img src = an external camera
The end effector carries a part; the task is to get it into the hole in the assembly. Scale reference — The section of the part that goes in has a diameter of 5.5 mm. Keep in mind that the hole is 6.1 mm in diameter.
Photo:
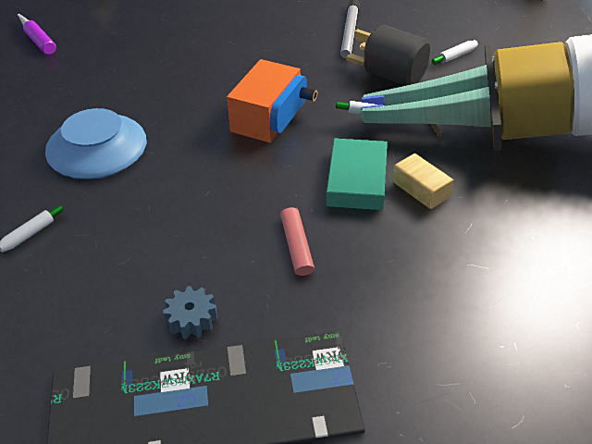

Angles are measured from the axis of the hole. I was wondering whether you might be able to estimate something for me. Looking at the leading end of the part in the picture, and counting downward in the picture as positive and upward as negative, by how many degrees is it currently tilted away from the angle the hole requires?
+5.9°
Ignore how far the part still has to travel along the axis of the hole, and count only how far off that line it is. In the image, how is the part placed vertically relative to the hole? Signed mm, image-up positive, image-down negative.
-3.0 mm
